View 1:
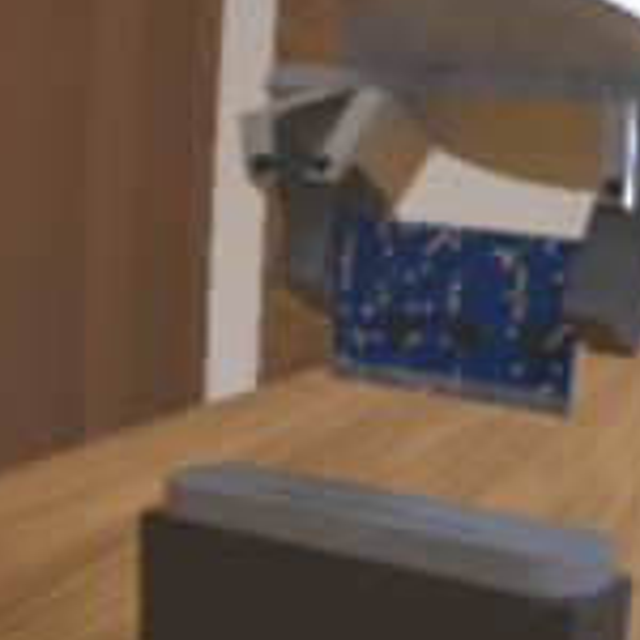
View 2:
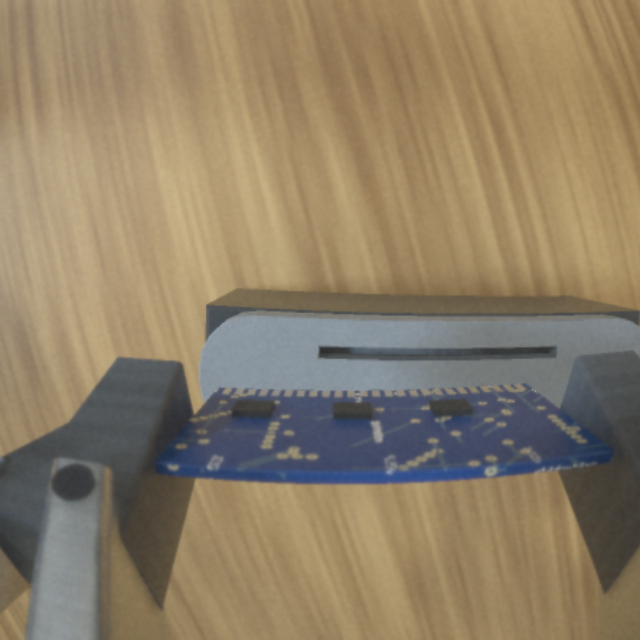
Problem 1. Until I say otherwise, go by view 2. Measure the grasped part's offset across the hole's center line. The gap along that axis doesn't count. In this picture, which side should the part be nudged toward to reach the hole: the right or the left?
It should be nudged toward the right.
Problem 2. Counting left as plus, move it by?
-17.1 mm
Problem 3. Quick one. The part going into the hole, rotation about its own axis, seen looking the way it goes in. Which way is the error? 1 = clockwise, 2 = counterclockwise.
2
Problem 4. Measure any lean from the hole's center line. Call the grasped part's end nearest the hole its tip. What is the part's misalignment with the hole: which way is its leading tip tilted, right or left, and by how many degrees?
Right, 2 degrees
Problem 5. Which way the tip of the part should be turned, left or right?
It should be turned to the left.
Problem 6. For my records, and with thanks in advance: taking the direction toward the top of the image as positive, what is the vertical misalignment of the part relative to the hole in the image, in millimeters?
-1.0 mm
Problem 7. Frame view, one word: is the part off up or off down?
down
